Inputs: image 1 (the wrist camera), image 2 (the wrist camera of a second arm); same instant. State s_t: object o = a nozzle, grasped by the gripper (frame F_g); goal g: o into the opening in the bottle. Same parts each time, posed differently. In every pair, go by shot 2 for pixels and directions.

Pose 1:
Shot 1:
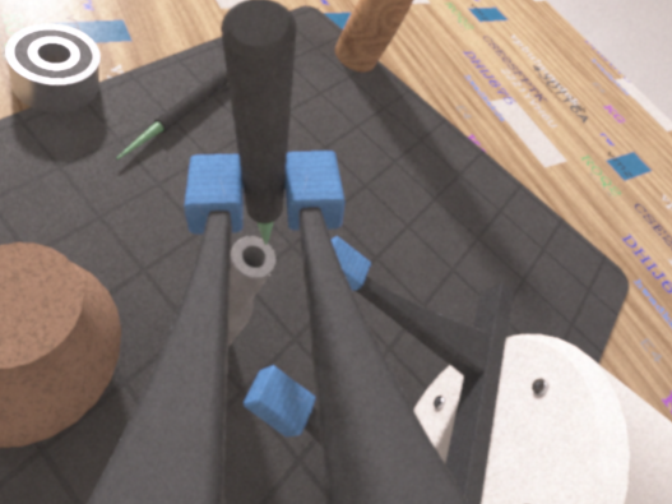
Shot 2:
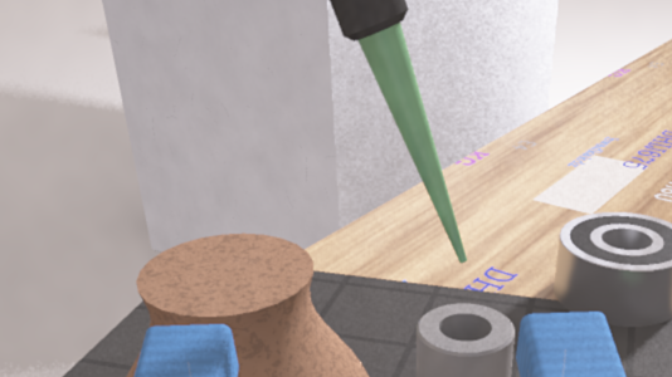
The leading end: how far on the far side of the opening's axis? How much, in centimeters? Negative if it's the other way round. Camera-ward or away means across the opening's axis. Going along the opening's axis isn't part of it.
-0.10
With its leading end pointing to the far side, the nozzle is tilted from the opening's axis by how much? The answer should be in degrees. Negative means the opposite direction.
-6

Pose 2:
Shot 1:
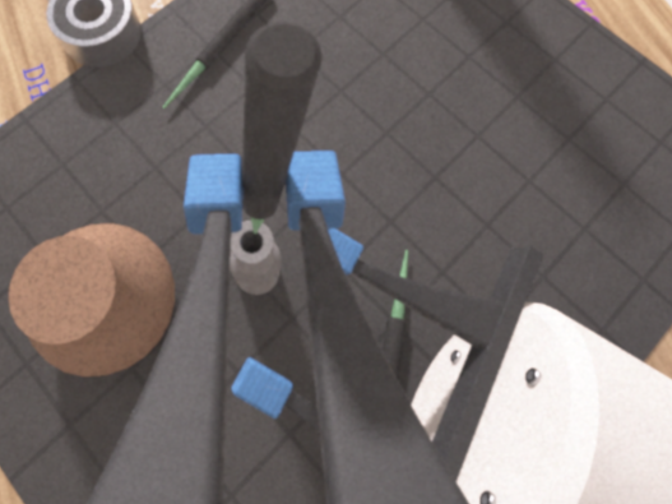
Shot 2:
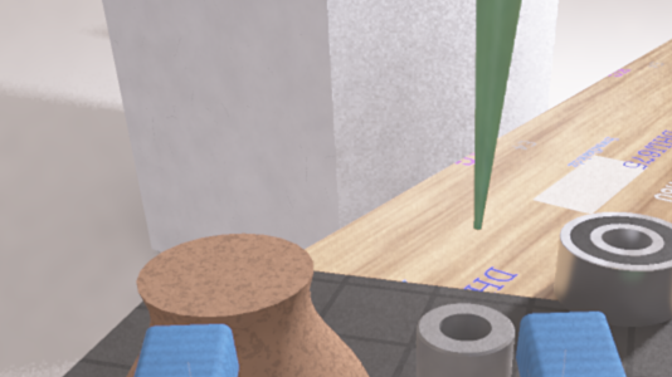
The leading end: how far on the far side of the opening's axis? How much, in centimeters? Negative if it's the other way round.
-0.13
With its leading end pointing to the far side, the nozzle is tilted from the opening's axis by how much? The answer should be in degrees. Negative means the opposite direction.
2

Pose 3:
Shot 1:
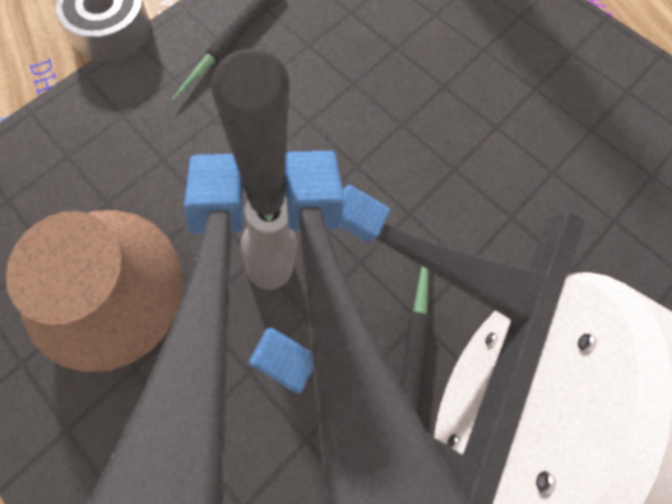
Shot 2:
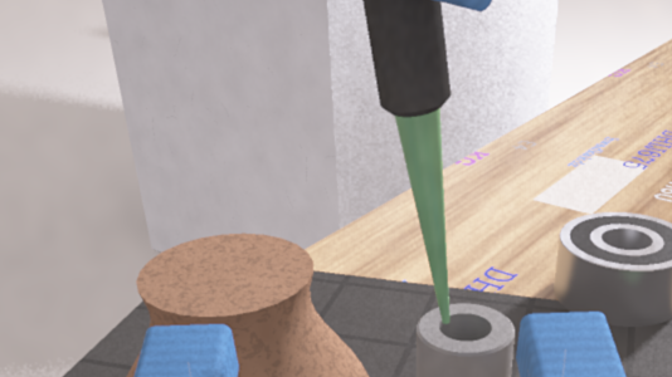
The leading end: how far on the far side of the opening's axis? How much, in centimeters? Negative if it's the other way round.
-0.24
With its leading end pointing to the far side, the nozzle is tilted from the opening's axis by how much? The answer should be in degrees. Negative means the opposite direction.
4
